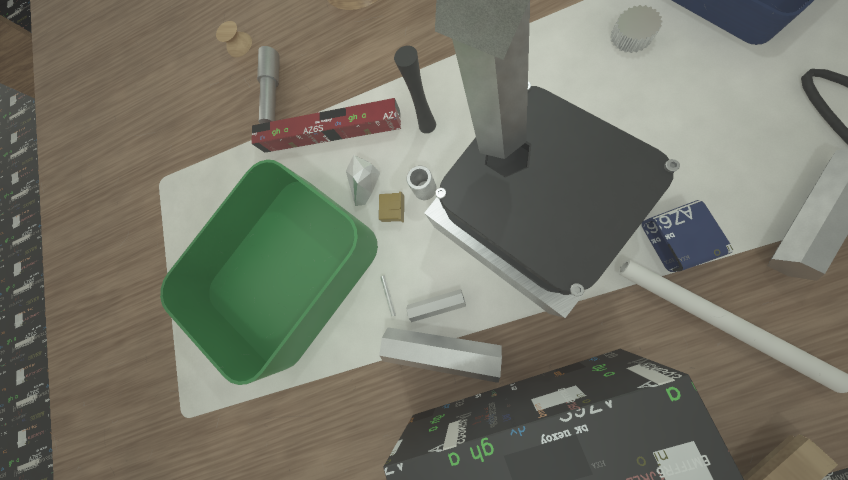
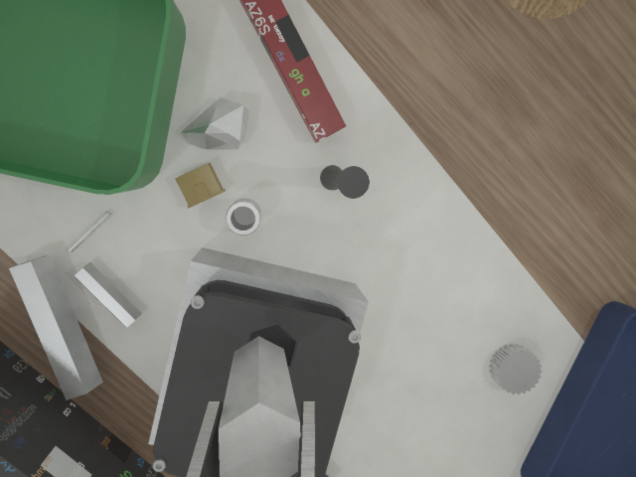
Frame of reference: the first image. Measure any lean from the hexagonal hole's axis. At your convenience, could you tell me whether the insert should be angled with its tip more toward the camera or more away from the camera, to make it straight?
Away
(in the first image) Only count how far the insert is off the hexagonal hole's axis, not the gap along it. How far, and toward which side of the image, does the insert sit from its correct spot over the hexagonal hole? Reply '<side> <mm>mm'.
left 5.5mm
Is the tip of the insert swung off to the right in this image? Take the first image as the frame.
Yes.
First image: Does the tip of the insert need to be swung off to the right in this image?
No.
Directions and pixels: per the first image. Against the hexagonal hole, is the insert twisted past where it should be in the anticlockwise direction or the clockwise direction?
anticlockwise
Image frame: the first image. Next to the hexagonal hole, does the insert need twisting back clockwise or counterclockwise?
clockwise
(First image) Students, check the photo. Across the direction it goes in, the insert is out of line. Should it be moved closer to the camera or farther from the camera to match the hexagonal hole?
Farther
